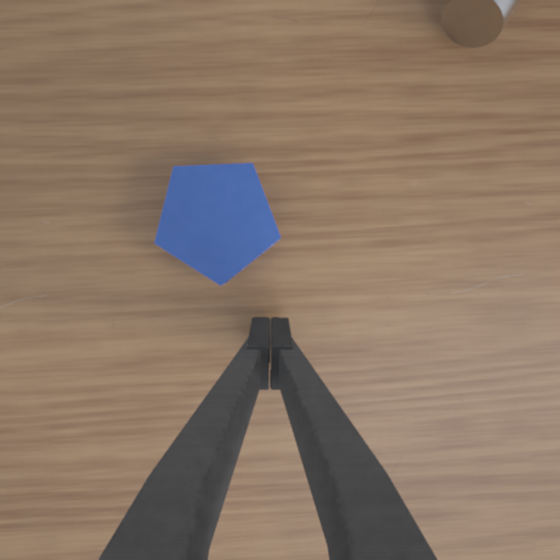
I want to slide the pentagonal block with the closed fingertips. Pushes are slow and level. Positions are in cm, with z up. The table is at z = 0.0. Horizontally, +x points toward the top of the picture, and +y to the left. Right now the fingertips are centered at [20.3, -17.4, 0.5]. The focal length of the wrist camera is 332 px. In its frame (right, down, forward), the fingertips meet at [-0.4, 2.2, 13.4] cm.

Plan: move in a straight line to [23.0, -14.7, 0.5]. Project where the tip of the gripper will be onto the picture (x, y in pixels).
[201, 267]

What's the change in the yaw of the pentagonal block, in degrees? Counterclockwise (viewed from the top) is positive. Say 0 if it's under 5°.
-31
